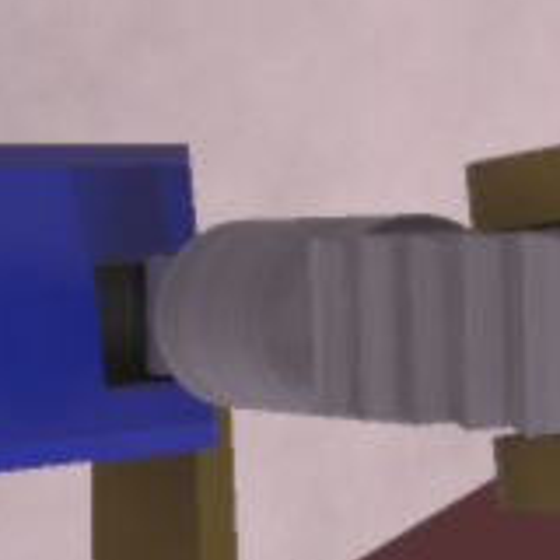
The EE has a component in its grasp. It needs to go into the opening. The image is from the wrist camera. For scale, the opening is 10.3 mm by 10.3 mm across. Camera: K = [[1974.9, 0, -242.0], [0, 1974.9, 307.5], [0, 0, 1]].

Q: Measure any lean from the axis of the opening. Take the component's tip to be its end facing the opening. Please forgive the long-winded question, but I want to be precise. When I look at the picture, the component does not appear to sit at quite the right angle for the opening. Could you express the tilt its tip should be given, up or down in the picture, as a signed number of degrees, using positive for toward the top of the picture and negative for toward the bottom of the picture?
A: -5°
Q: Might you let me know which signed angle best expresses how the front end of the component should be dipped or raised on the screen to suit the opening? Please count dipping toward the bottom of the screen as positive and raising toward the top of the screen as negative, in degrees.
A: +5°
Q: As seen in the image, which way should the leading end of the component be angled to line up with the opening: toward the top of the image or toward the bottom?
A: bottom
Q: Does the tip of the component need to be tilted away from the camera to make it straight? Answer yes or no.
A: no
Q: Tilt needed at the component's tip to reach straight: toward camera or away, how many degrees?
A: Toward, 8°
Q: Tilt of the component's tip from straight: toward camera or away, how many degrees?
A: Away, 8°
